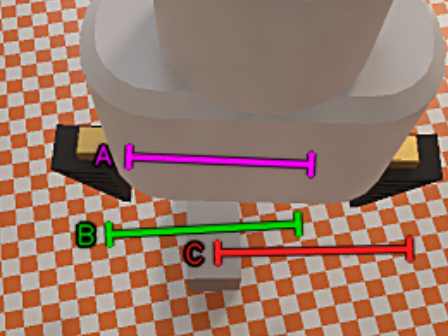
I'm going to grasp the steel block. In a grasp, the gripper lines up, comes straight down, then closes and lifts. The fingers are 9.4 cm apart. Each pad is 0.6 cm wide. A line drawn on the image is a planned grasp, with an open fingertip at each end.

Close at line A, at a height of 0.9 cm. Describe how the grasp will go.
The fingers miss it, and close on air.
